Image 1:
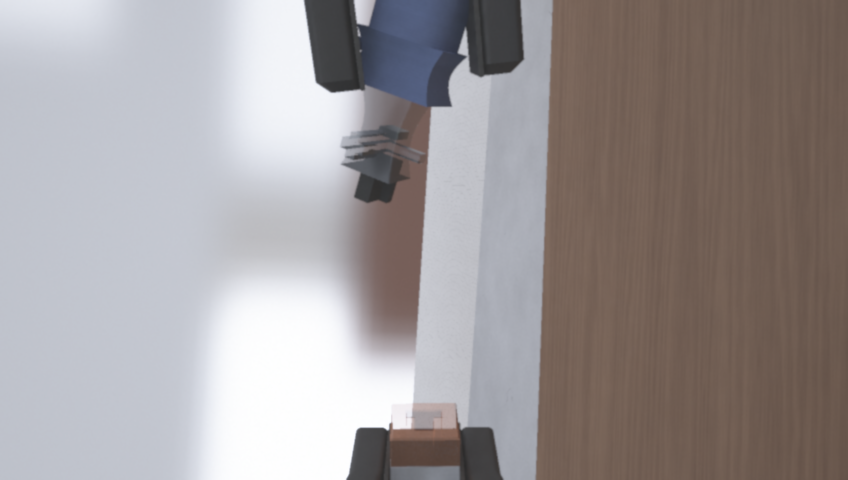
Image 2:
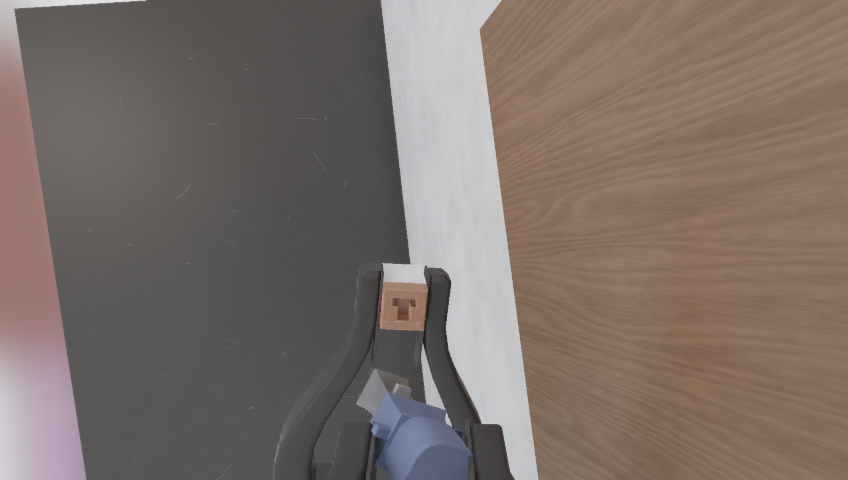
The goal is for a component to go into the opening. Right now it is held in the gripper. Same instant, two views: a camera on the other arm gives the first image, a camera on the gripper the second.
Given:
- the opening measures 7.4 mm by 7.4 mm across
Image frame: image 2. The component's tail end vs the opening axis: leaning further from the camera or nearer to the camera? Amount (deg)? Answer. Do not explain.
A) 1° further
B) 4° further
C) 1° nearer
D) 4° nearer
B
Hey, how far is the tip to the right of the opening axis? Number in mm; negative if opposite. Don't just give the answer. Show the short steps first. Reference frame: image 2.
Tip at [375, 381], opening at [404, 310]
Gap along the axis ≈ 46.9 mm
Pushed straight in, it lands at [371, 307]
Its miss has a component of 32.8 px to the left
Scale that way ≈ 3.2 px/mm
Offset = 32.8 / 3.2 = 10.2 mm
So: -10.2
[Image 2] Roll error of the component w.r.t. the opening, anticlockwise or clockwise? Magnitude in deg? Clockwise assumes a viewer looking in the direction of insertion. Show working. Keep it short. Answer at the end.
Across its tip, its midline runs from [370, 392] to [381, 369]
Matched to the opening, that would run from [374, 392] to [376, 369]
So it's rolled about 24° clockwise
So: 24° clockwise
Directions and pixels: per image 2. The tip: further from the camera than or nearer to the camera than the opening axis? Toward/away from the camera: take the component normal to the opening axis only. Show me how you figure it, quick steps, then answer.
Image 2: tip at [375, 381], opening at [404, 310]
Image 1: tip at [368, 198], opening at [424, 419]
Let g be the gap along the axis, d the offset away from image 2's camera, and s the offset to the right in image 2
s ≈ -10.2 mm
In image 2 it looks 16.1 mm out along the axis: 0.4 g + 0.92 d + 0.05 s = 16.1
In image 1 it looks 40.0 mm out along the axis: 0.85 g - 0.51 d + 0.11 s = 40.0
Solving: g = 47.0 mm, d = -2.4 mm
So: Nearer
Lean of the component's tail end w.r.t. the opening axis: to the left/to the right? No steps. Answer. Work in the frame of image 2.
Right
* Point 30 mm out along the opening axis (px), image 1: [424, 283]
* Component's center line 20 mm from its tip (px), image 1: [398, 94]
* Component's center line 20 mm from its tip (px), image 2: [404, 424]
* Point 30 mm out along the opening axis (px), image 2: [412, 353]
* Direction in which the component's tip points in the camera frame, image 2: [-0.38, -0.31, 0.87]
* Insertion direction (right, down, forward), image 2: [-0.10, -0.29, 0.95]
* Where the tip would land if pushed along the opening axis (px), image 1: [373, 419]
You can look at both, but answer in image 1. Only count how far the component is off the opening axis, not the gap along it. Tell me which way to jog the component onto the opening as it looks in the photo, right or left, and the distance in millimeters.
Right, 10.5 millimeters
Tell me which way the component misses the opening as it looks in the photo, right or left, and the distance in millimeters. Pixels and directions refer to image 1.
Left, 10.5 millimeters
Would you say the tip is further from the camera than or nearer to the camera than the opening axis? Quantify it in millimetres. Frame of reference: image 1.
0.5 mm further
